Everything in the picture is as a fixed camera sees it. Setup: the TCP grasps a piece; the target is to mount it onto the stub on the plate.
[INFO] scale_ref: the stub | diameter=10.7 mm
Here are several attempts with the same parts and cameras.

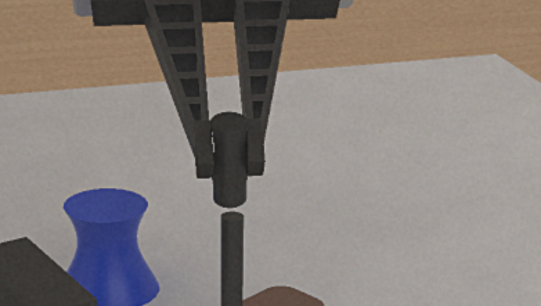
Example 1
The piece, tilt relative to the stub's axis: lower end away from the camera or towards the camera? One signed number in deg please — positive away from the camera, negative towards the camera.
+11

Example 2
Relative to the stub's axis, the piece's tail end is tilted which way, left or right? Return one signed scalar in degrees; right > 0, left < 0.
-1

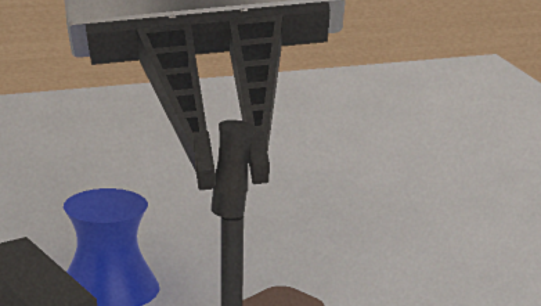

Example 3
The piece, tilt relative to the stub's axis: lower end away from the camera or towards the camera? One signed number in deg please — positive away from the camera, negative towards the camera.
0

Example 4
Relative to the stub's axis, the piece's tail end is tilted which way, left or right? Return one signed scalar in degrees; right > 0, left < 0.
+6

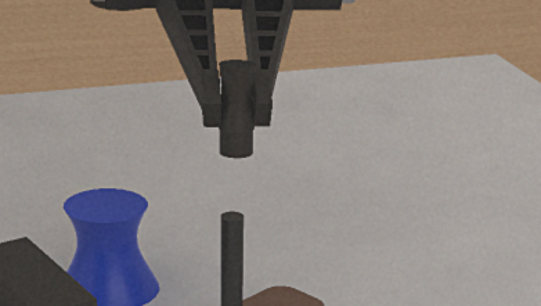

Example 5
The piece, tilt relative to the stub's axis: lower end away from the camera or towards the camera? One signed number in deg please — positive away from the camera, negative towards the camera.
-5

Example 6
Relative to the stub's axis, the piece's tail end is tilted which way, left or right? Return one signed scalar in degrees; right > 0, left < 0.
0

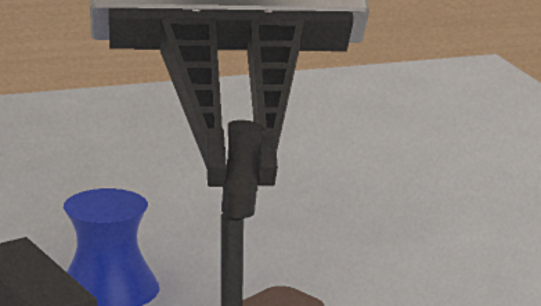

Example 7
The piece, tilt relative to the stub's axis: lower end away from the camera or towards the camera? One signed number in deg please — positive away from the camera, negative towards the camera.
-1

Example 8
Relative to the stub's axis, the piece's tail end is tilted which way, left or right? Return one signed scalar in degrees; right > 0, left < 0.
+4

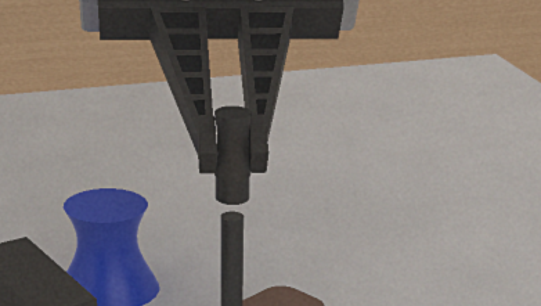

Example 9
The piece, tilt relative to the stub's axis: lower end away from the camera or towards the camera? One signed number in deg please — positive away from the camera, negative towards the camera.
0

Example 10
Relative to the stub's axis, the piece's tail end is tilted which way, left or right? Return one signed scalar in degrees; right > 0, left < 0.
0
